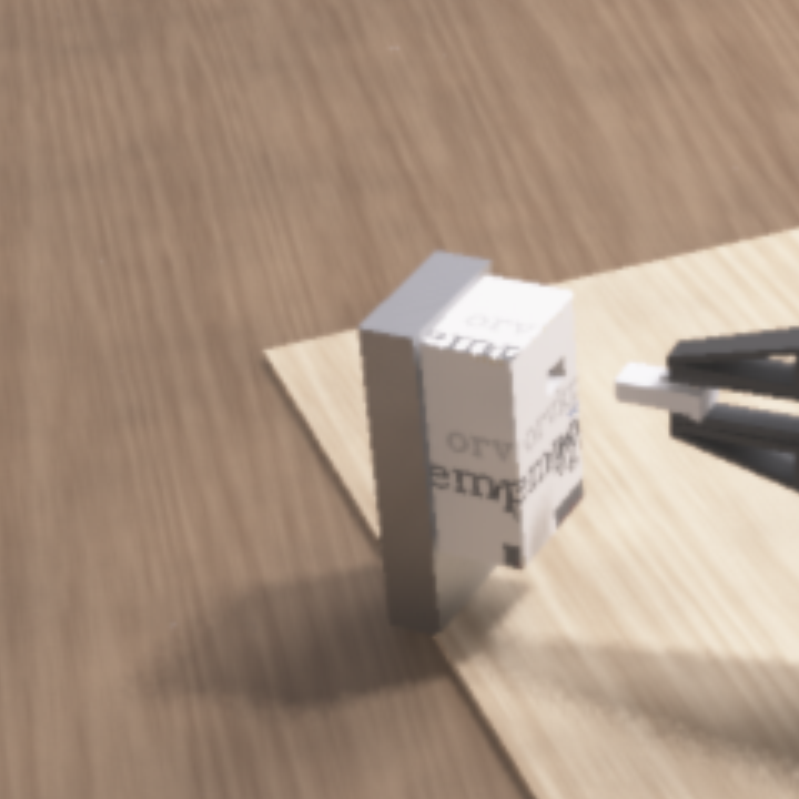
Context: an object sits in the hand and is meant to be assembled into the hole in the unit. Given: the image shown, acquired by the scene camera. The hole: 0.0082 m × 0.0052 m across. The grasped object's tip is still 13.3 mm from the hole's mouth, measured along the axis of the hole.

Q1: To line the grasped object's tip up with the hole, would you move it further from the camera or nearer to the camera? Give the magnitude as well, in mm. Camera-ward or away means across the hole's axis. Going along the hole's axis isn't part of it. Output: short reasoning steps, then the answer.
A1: Tip at (621, 381), hole at (556, 375)
Gap along the axis ≈ 13.3 mm
Pushed straight in, it lands at (562, 370)
Its miss has a component of 4.8 px further from the camera
Scale that way ≈ 1.95 px/mm
Offset = 4.8 / 1.95 = 2.5 mm
Answer: nearer, 2.5 mm
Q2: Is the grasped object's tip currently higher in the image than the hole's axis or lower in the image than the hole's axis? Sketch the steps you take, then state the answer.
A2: Tip at (621, 381), hole at (556, 375)
Gap along the axis ≈ 13.3 mm
Pushed straight in, it lands at (562, 370)
Its miss has a component of 5.8 px toward the top of the picture
Scale that way ≈ 4.96 px/mm
Offset = 5.8 / 4.96 = 1.2 mm
Answer: higher
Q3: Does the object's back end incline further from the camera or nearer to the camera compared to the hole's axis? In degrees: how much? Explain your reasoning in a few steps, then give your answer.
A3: If it were straight, the object would be seen about 68° from end-on
It's seen about 69° from end-on
Its back end leans 69 - 68 = 1° further from the camera, so its tip points nearer to the camera
Answer: further, 1°
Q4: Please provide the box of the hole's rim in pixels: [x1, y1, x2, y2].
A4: [546, 354, 565, 396]
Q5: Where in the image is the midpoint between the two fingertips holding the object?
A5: (673, 388)
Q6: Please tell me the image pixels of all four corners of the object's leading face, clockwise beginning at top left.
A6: (629, 361), (630, 383), (614, 402), (613, 380)
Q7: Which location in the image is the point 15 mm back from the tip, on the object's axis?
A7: (691, 394)
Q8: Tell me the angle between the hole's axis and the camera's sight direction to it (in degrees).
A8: 67°
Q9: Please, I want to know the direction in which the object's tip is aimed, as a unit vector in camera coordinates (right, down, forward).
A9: [-0.91, -0.20, 0.36]
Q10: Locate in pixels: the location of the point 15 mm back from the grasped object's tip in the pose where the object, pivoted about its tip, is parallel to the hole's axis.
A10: (690, 394)
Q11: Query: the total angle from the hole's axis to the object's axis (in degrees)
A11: 1°
